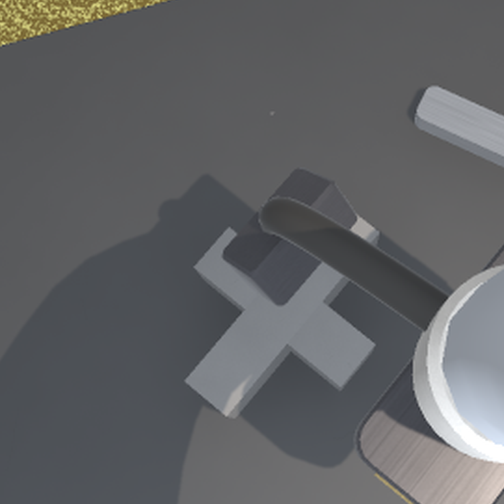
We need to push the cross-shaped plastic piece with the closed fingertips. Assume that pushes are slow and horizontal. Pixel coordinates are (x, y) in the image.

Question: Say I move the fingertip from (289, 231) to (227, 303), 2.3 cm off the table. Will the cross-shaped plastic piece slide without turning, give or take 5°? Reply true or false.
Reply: false
